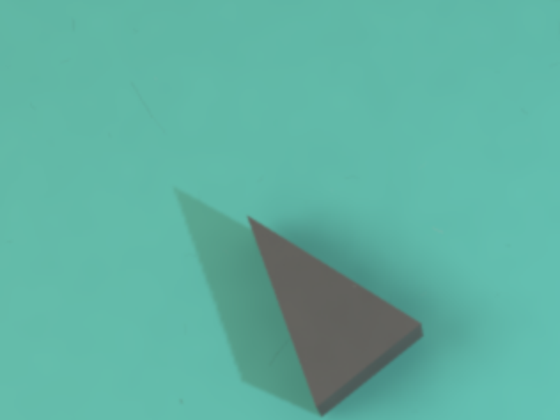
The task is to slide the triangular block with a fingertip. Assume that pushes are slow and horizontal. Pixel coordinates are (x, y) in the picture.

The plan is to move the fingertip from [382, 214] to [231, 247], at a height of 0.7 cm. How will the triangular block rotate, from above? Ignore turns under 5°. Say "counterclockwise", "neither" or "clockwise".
counterclockwise
